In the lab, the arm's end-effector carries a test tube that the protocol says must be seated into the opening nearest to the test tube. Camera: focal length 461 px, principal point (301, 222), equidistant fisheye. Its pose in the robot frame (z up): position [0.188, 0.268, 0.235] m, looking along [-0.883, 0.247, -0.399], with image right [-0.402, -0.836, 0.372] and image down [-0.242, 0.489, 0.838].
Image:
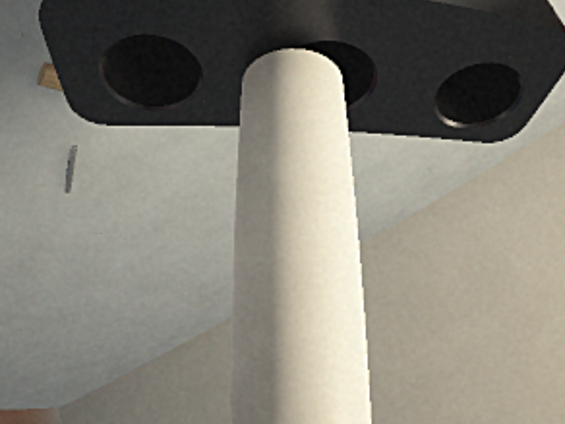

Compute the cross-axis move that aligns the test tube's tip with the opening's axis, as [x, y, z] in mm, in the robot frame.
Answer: [-4.6, -5.5, 2.5]
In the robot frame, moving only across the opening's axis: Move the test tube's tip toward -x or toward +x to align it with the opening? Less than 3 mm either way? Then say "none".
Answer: -x
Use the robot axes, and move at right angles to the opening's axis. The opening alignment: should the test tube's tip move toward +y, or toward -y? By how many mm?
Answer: 5.5 mm -y
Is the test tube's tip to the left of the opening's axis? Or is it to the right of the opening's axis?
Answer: left
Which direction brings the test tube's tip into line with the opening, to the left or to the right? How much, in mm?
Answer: 7.2 mm right
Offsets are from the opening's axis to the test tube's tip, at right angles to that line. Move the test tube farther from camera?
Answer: Yes
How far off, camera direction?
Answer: 2.2 mm too close to the camera.
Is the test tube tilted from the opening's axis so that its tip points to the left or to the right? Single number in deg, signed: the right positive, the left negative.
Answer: 1
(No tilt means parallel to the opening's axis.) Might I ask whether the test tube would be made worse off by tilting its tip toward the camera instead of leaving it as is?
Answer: Yes
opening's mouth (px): (324, 81)
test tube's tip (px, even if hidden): (292, 82)
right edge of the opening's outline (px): (373, 78)
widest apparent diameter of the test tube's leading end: 89 px
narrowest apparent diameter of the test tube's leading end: 61 px
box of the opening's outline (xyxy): [274, 43, 373, 113]
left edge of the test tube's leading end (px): (248, 85)
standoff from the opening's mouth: 1.8 mm
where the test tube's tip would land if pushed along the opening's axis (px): (292, 76)
